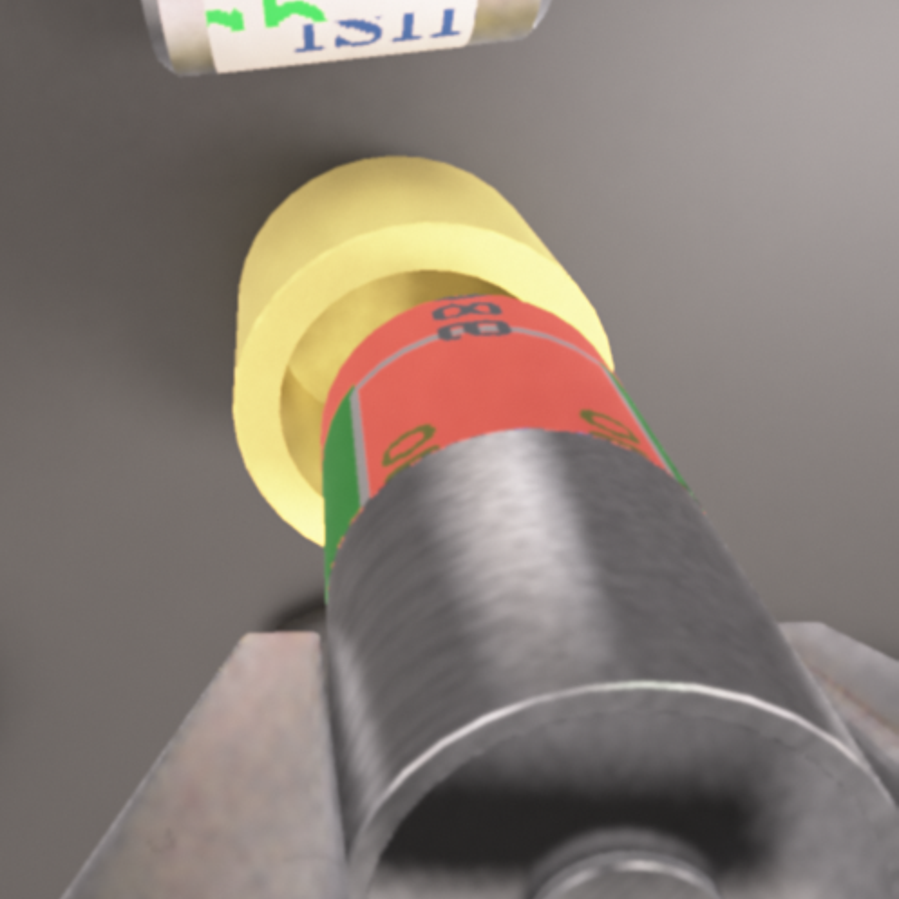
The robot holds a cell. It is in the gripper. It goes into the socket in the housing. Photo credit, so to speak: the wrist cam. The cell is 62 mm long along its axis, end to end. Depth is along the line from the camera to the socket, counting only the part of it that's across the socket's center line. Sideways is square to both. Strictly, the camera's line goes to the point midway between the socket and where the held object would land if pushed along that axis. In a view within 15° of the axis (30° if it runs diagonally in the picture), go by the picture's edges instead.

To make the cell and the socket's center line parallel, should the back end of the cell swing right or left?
Right
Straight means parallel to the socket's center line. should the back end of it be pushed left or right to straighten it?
right
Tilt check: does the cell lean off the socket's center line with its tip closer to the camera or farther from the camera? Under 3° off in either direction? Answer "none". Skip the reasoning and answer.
none
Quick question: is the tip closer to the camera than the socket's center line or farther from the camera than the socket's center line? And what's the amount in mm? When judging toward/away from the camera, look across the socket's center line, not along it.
Closer, 0.6 mm
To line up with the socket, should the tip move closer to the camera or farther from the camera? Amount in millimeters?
Farther, 0.6 mm
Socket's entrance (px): [423, 406]
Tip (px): [470, 434]
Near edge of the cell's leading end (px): [424, 301]
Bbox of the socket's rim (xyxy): [279, 269, 568, 532]
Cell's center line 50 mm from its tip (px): [578, 779]
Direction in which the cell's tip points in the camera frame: [0.04, -0.31, 0.95]
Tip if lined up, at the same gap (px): [437, 449]
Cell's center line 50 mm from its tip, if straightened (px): [606, 781]
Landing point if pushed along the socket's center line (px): [454, 391]
